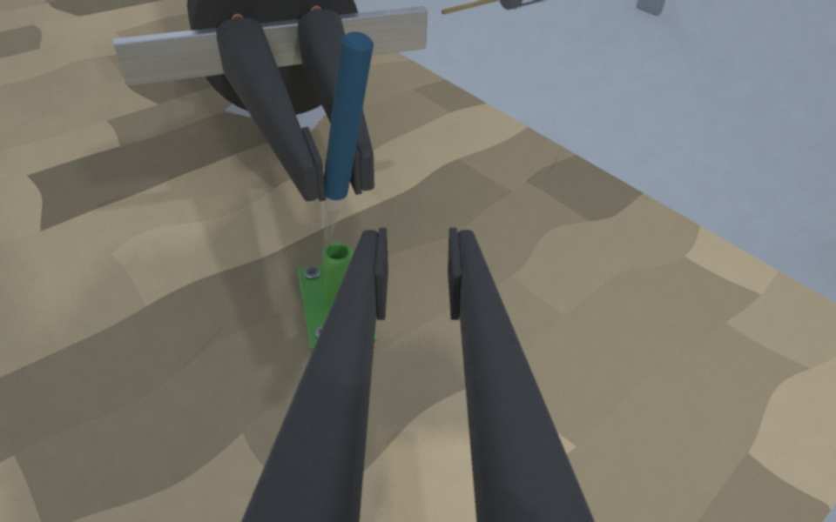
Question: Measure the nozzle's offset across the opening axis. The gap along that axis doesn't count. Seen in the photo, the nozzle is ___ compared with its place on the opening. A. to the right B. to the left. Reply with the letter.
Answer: B
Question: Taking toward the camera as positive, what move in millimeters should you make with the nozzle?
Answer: -0.9 mm
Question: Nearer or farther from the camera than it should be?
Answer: nearer
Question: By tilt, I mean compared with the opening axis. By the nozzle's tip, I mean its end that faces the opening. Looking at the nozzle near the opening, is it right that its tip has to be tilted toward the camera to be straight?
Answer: Yes
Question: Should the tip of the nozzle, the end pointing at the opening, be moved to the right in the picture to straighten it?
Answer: Yes
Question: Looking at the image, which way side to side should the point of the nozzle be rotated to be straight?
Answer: Right
